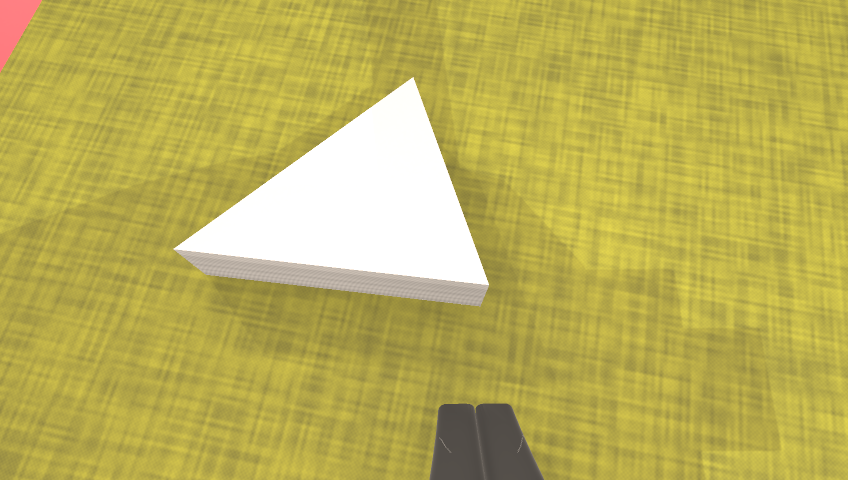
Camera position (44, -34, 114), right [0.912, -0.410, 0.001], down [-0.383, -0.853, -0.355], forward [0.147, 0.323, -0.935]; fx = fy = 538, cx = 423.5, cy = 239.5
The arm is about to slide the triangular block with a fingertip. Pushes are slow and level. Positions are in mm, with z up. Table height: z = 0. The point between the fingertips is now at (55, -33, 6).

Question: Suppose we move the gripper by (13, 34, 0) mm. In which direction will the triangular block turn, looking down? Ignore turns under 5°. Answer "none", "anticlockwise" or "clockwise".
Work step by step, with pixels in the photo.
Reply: The push goes from (474, 411) to (461, 236).
In the photo, it goes mostly up.
The center of mass is at (364, 214). Projected to the push's height, it's at (365, 218).
The push's line passes right of the center of mass.
Pushing up, right of the center of mass, turns it counterclockwise.
Answer: anticlockwise
